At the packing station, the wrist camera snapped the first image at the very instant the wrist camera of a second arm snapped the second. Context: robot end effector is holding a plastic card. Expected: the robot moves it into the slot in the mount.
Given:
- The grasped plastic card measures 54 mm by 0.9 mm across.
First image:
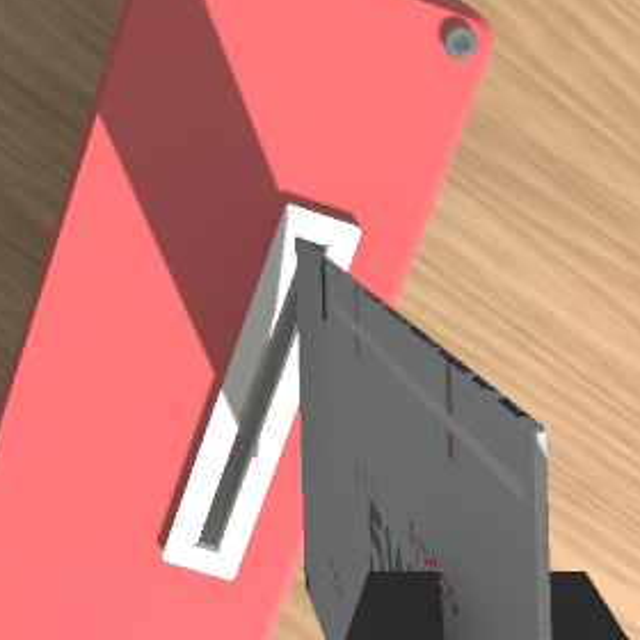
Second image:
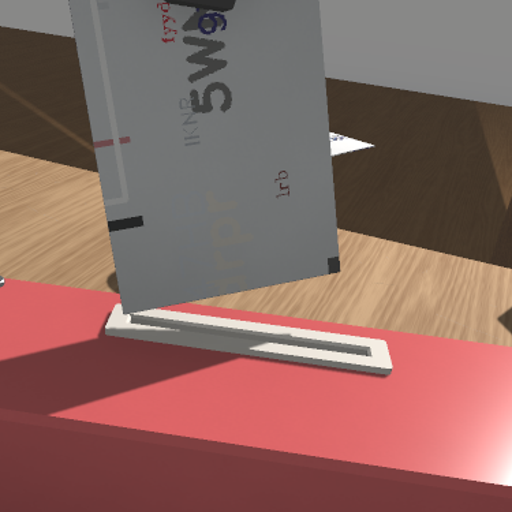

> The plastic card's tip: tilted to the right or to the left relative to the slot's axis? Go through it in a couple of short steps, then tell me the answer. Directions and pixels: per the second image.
Tip at (234, 292)
50 mm back along its center line: (206, 74)
If it were straight, that would be at (263, 76)
The difference has a component of 59.0 px to the left
At about 4.73 px/mm, that's 59.0 / 4.73 = 12.5 mm
Its back end leans asin(12.5 / 50) = 14° that way, so its tip points to the right
=> Right
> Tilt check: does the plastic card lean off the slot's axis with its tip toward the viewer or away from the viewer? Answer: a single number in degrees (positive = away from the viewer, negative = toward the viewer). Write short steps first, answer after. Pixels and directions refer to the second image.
If it were straight, the plastic card would be seen about 63° from end-on
It's seen about 74° from end-on
Its back end leans 74 - 63 = 11° away from the viewer, so its tip points toward the viewer
=> -11
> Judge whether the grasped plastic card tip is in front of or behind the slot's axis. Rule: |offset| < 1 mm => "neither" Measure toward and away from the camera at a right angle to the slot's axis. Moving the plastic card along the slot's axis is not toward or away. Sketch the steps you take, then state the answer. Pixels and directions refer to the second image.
The second image: tip at (234, 292), slot at (247, 334)
The first image: tip at (302, 410), slot at (258, 399)
Let g be the gap along the axis, d the offset away from the second image's camera, and s the offset to the right in the second image
s ≈ -4.5 mm
In the second image it looks 9.4 mm out along the axis: 0.87 g + 0.5 d + 0.01 s = 9.4
In the first image it looks 7.0 mm across the axis (right is positive): 0.99 d - 0.14 s = 7.0
Solving: g = 7.2 mm, d = 6.4 mm
=> Behind
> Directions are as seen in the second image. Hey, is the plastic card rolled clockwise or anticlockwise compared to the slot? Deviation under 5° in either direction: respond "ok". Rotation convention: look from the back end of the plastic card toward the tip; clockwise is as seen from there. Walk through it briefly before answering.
Across its tip, its midline runs from (129, 313) to (334, 273)
Matched to the slot, that would run from (130, 303) to (343, 281)
So it's rolled about 20° anticlockwise
=> Anticlockwise
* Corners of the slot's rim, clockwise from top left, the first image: (305, 240), (324, 246), (214, 548), (197, 543)
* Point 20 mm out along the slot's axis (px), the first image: (243, 470)
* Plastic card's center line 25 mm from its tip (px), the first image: (338, 473)
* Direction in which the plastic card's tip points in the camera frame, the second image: [0.15, 0.95, 0.28]
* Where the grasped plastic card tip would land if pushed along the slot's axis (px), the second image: (230, 318)
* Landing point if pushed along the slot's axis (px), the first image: (305, 387)
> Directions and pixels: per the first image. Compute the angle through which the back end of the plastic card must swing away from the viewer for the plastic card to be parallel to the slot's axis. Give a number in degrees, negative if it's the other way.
13
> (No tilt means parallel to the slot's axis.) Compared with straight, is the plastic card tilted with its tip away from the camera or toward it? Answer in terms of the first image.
It's tilted with its tip away from the camera.
